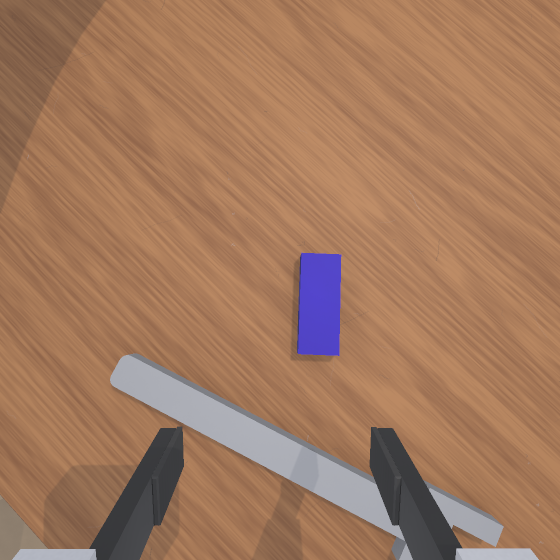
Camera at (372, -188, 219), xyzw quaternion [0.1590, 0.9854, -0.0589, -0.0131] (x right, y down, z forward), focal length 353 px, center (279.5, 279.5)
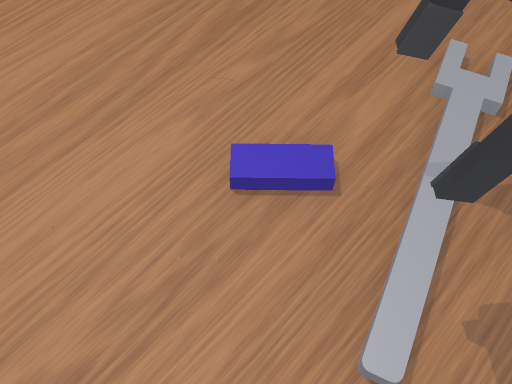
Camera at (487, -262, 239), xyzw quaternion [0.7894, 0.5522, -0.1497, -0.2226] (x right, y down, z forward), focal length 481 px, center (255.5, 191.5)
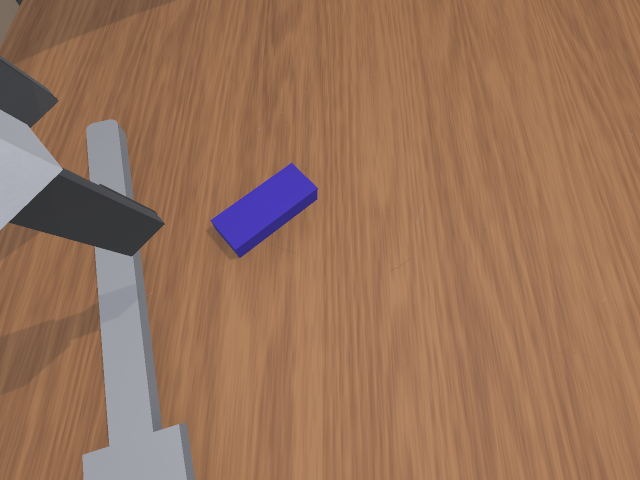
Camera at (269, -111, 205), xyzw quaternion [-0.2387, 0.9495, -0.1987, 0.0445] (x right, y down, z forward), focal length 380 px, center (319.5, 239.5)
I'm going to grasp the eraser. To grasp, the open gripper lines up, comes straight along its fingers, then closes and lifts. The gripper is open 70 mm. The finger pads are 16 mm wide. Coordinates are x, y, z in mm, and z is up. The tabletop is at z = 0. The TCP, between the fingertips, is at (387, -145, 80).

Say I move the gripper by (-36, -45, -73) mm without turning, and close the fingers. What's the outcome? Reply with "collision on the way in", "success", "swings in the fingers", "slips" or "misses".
success

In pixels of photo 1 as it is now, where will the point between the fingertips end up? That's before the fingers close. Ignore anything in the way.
(309, 309)

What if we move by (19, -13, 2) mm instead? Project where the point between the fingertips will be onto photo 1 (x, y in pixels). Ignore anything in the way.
(218, 431)

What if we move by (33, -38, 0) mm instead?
(163, 377)
